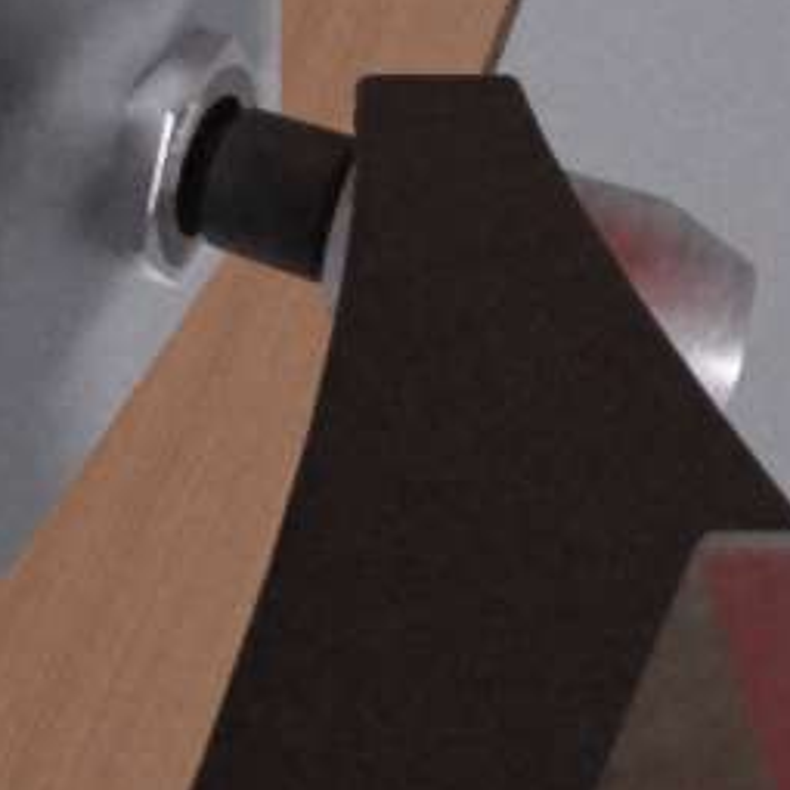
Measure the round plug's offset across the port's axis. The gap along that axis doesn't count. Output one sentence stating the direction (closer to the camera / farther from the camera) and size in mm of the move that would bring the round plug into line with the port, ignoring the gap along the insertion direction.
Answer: Move it 1.7 mm farther from the camera.
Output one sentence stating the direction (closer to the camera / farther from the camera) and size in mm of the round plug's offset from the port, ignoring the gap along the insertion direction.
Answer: The round plug is 1.7 mm closer to the camera.
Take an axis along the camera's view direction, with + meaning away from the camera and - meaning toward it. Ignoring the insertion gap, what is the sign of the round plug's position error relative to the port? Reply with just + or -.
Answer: -
